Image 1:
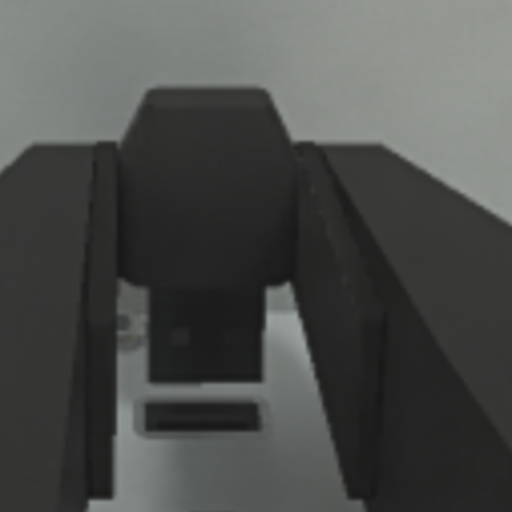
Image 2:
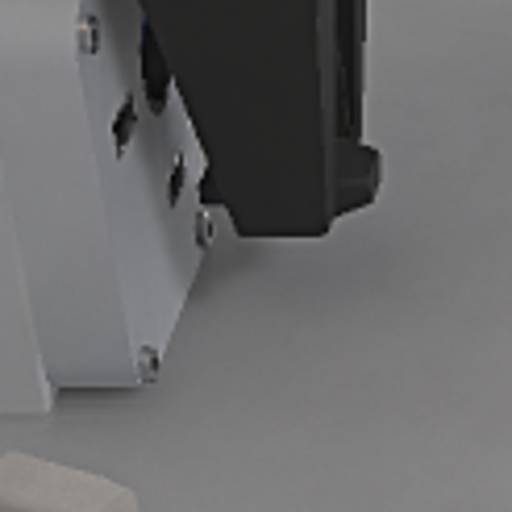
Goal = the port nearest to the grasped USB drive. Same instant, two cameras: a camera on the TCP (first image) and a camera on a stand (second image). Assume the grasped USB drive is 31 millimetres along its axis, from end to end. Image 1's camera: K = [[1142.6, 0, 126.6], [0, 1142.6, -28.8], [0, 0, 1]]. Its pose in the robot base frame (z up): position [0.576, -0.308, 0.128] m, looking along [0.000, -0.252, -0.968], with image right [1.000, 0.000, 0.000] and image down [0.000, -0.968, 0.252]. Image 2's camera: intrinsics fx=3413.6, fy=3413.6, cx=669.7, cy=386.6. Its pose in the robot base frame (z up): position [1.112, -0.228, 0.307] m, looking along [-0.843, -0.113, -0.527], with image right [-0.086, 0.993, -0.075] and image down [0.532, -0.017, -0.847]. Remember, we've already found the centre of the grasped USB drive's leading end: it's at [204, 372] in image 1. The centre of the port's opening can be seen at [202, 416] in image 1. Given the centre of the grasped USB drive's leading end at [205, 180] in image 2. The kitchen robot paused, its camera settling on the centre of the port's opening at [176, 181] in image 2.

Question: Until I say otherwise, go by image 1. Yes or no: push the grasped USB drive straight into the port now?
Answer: Yes. It's lined up and straight, so push it straight in.
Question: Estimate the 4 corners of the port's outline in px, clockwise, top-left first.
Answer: [143, 402], [258, 402], [264, 432], [144, 432]
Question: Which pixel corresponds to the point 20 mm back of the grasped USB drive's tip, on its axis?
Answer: [206, 198]
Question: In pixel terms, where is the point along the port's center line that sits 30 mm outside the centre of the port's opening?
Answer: [207, 156]
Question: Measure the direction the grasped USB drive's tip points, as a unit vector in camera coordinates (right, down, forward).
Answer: [0.00, 0.97, 0.25]
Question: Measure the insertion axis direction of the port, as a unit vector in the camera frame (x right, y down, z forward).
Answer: [0.00, 0.97, 0.25]
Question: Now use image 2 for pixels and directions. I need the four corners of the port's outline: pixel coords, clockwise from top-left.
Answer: [181, 152], [185, 176], [171, 210], [167, 185]
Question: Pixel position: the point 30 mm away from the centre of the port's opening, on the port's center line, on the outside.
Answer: [340, 177]
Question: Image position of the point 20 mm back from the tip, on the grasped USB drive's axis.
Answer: [315, 177]
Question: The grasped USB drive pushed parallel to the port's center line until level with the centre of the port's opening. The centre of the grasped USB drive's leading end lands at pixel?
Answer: [176, 181]
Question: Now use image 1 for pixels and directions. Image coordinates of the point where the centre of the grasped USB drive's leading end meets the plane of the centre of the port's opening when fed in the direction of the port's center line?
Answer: [203, 417]
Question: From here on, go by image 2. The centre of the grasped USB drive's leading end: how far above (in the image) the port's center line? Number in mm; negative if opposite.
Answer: 0.0
